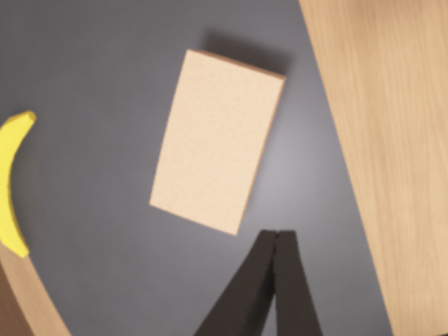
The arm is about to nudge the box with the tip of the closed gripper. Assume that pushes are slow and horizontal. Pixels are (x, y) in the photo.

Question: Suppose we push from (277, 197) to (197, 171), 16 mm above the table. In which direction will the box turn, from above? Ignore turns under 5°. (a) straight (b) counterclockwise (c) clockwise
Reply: c
